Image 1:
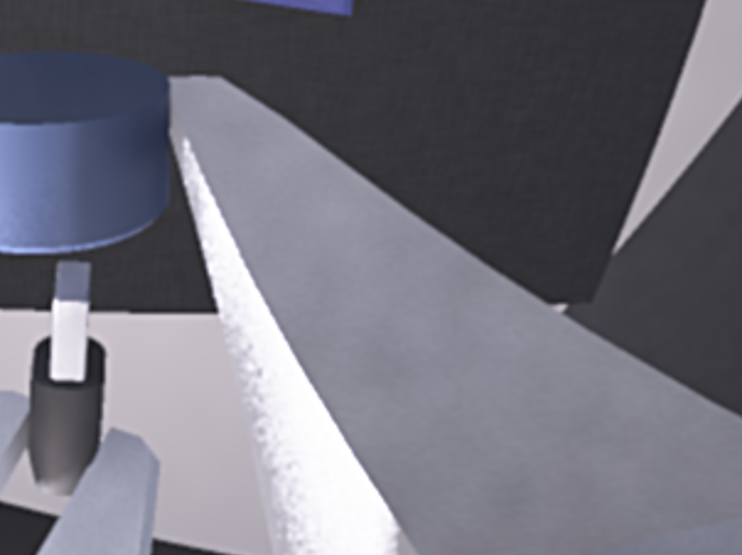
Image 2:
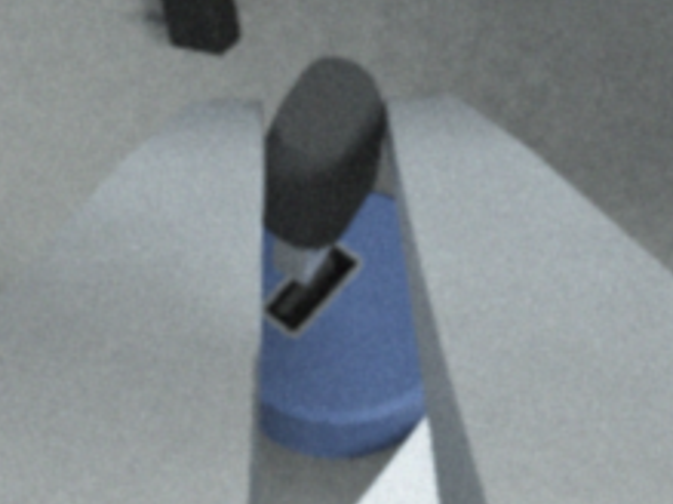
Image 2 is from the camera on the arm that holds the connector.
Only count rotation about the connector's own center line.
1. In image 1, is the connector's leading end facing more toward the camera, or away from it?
toward
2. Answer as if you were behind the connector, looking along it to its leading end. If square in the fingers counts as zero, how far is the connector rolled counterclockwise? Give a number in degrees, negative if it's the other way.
-31
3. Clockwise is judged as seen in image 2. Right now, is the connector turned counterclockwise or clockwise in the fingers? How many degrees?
clockwise, 31°
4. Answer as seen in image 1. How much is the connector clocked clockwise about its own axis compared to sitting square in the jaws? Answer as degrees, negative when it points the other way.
-31
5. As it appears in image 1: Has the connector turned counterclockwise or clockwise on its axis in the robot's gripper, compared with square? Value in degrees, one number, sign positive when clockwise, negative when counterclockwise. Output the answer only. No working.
-31
